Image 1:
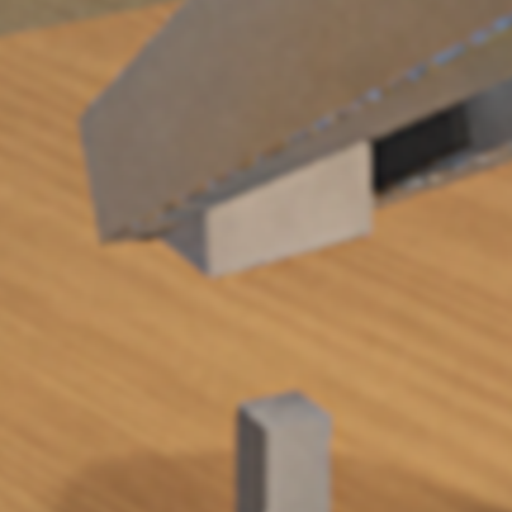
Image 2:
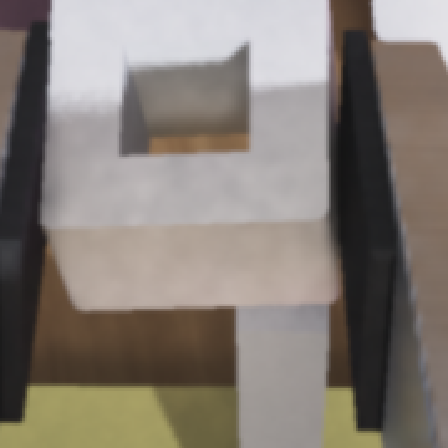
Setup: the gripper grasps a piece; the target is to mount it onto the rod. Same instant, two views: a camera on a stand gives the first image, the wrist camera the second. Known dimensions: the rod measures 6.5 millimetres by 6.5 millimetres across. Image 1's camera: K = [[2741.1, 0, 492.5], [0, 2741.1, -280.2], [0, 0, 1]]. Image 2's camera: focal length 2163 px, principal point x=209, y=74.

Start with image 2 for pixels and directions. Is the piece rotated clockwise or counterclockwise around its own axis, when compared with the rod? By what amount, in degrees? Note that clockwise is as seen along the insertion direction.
0.0°
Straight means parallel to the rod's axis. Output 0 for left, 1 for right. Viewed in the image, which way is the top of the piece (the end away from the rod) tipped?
0
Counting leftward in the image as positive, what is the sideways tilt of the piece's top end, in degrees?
5.1°
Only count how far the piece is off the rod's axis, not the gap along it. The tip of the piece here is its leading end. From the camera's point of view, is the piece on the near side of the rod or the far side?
The near side.
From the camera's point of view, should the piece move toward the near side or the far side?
Toward the far side.
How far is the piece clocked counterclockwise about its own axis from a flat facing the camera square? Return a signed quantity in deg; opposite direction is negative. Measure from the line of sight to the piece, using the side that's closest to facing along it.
-13.2
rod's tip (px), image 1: x=283, y=409
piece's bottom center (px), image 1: x=250, y=226
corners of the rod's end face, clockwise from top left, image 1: x=236, y=403, x=297, y=389, x=331, y=415, x=268, y=430
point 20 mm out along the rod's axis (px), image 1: x=288, y=204
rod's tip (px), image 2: x=282, y=289
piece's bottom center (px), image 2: x=207, y=188
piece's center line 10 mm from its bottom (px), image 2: x=189, y=111
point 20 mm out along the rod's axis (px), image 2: x=285, y=155
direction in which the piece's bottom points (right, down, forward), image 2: [0.11, 0.50, 0.86]
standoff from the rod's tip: 19.4 mm
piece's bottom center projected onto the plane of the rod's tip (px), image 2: x=213, y=315
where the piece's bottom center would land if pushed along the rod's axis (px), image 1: x=246, y=428
